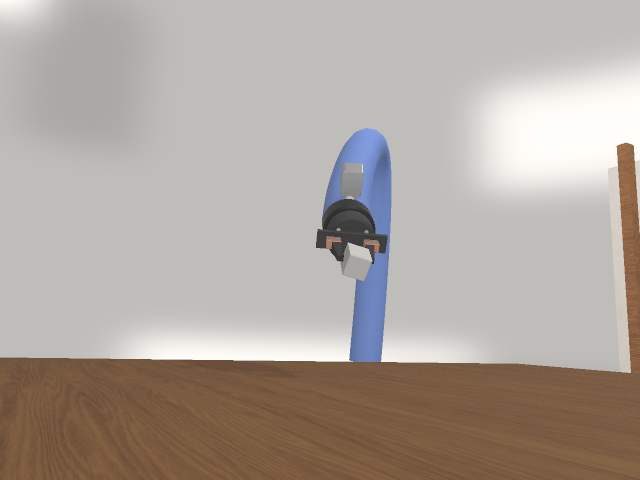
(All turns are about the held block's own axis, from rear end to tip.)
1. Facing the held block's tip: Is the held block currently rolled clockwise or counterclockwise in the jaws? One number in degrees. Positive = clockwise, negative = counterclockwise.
14

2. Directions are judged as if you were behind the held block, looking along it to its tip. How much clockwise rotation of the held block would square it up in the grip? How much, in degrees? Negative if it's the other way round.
14

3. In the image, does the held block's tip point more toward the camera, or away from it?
toward
